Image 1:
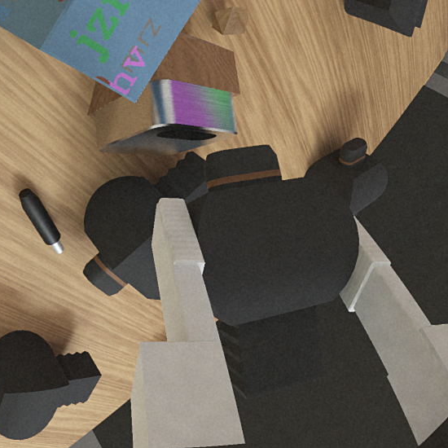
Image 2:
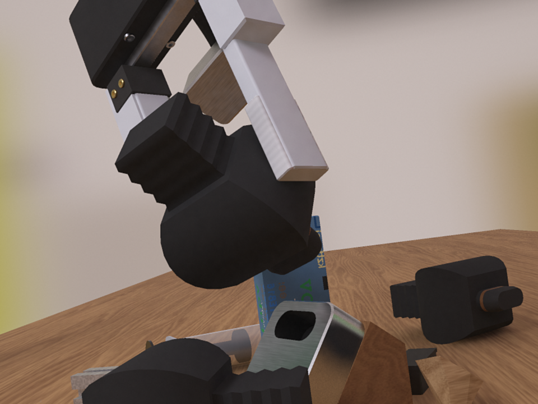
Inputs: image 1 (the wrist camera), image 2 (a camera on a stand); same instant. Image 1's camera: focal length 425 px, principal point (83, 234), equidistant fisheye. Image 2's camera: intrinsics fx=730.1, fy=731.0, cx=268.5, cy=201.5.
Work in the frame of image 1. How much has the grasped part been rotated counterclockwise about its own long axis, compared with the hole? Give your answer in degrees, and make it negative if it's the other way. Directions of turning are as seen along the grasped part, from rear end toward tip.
29
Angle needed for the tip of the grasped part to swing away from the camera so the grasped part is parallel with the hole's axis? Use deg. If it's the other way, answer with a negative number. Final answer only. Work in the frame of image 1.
-1
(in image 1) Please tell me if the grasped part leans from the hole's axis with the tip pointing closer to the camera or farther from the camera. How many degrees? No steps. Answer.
Farther, 1 degree
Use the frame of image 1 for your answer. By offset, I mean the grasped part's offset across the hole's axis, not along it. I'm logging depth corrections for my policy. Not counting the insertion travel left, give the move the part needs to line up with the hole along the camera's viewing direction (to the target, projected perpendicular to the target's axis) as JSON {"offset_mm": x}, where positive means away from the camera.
{"offset_mm": 18}
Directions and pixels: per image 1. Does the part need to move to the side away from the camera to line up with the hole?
Yes
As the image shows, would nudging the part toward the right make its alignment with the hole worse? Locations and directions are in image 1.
Yes
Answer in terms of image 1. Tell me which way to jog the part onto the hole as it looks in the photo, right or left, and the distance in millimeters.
Left, 20 millimeters
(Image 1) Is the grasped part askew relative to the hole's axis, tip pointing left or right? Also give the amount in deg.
Left, 6 degrees
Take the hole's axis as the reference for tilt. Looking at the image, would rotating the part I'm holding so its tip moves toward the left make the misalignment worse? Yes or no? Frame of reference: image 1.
Yes
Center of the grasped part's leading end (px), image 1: (238, 150)
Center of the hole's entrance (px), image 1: (187, 135)
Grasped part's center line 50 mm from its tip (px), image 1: (263, 285)
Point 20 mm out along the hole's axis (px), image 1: (192, 182)
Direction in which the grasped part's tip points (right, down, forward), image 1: [-0.17, -0.98, 0.05]
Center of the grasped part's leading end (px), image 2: (299, 257)
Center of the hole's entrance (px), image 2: (294, 325)
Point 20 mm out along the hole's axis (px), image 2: (258, 303)
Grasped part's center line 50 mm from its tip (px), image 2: (217, 187)
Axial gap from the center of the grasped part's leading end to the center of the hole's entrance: 11 mm
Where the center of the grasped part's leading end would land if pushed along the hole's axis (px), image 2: (319, 270)
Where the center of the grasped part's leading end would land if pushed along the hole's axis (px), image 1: (234, 121)
